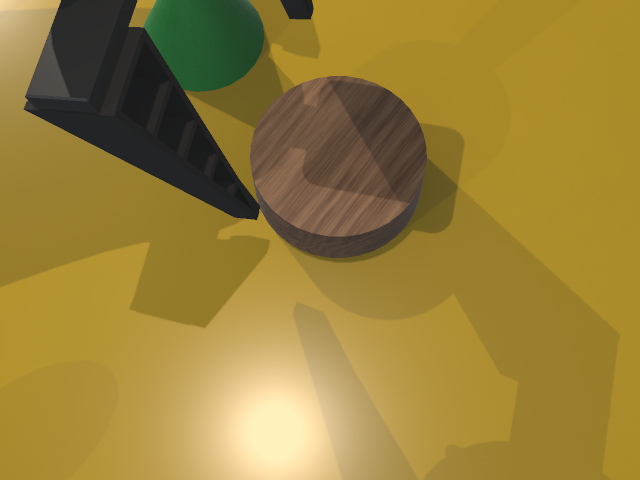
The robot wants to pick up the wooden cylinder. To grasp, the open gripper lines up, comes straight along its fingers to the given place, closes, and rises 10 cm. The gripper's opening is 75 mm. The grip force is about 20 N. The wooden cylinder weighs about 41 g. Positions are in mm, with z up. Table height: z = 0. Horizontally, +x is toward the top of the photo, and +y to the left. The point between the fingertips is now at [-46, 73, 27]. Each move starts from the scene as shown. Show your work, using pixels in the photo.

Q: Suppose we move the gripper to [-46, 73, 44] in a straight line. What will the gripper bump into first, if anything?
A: Path of the gripper's tip: [275, 109] to [272, 85]
Height above the table: 27 mm to 44 mm
Nothing is in the way.
Answer: Nothing

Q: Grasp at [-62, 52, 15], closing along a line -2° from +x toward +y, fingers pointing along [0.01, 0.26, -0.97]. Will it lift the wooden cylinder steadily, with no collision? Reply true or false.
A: Open fingertips: [332, 262] and [338, 71]
Their height above the table: 15 mm
Way in: clear.
The fingers overlap it by 9 mm from their tips.
Width at the pads: 61 mm
Once gripped, the pads press on it head-on.
Weight: about 41 g
Center of mass: [338, 166]
The pads can hold that.
Answer: true

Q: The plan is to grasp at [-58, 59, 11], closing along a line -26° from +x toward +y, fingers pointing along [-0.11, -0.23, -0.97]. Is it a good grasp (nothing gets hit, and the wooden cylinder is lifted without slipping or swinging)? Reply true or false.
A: Open fingertips: [268, 245] and [359, 76]
Their height above the table: 11 mm
Way in: clear.
The fingers overlap it by 13 mm from their tips.
Width at the pads: 61 mm
Once gripped, the pads press on it about 10° from head-on.
Weight: about 41 g
Center of mass: [338, 166]
The pads can hold that.
Answer: true

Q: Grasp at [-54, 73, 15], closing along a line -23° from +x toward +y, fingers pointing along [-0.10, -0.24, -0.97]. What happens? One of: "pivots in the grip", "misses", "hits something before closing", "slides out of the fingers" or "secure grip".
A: Open fingertips: [234, 232] and [318, 59]
Their height above the table: 15 mm
Way in: clear.
The fingers overlap it by 9 mm from their tips.
They meet a corner or a slope.
That's too steep for friction to hold.
Answer: slides out of the fingers

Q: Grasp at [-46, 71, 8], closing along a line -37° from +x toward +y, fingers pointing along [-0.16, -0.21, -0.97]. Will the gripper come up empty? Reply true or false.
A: Open fingertips: [218, 206] and [343, 61]
Their height above the table: 8 mm
Way in: clear.
The fingers overlap it by 15 mm from their tips.
They meet a corner or a slope.
That's too steep for friction to hold.
Answer: true

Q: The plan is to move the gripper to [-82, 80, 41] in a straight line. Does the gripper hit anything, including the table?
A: Path of the gripper's tip: [275, 109] to [250, 185]
Height above the table: 27 mm to 41 mm
Nothing is in the way.
Answer: No
